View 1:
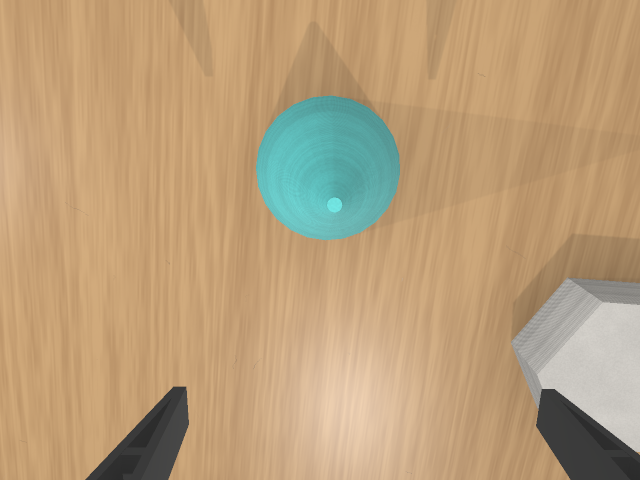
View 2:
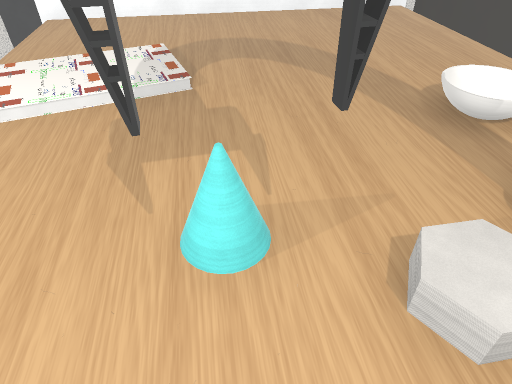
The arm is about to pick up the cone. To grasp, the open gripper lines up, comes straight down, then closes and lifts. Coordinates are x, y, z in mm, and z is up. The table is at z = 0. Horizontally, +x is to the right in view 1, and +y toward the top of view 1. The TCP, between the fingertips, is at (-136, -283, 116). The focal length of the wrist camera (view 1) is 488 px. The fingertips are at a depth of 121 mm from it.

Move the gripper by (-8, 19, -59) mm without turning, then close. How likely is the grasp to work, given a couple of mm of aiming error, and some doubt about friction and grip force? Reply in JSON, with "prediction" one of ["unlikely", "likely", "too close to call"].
{"prediction": "unlikely"}

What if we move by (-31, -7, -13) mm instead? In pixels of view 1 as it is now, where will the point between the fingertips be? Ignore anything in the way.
(247, 403)

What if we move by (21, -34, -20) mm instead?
(423, 462)

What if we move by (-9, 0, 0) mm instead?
(327, 406)

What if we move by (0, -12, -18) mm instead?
(357, 406)

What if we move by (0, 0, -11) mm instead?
(360, 381)
